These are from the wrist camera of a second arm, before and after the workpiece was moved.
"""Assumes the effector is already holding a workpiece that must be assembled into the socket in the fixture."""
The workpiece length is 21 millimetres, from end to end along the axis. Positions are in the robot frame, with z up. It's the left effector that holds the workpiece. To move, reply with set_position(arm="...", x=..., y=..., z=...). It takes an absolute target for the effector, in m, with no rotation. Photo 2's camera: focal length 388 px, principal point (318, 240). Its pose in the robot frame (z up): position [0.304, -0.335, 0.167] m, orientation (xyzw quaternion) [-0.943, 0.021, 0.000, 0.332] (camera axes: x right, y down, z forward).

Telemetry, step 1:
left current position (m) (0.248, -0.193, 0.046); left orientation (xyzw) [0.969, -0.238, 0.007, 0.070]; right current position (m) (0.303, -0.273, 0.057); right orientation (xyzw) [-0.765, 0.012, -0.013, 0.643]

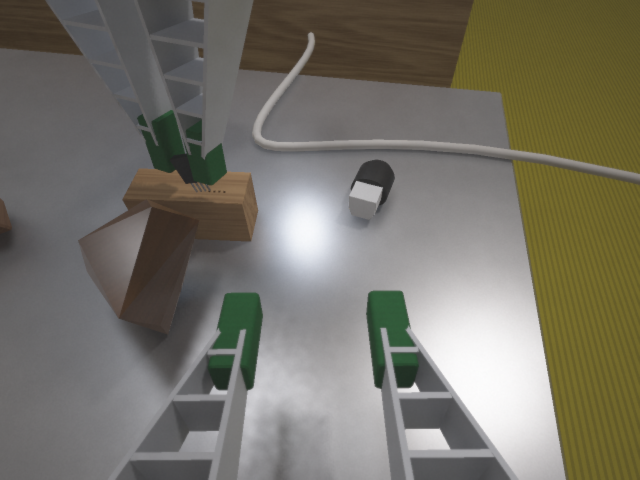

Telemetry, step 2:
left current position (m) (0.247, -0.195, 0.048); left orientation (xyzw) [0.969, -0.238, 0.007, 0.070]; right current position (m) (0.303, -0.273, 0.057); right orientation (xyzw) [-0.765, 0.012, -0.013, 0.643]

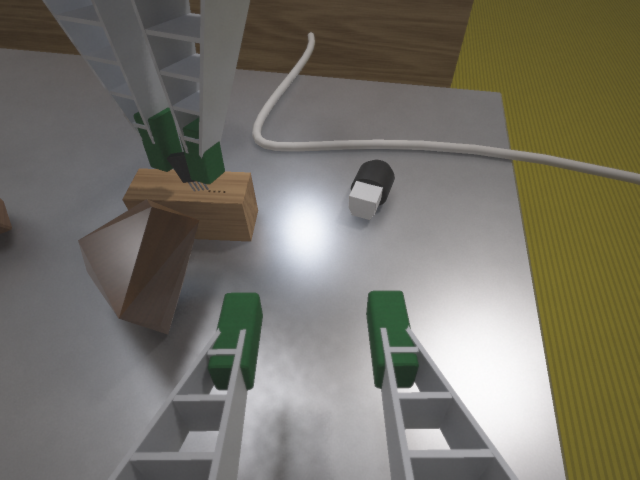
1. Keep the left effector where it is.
set_position(arm="left", x=0.247, y=-0.195, z=0.048)
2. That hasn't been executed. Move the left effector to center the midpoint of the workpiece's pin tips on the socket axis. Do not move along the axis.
set_position(arm="left", x=0.252, y=-0.189, z=0.048)
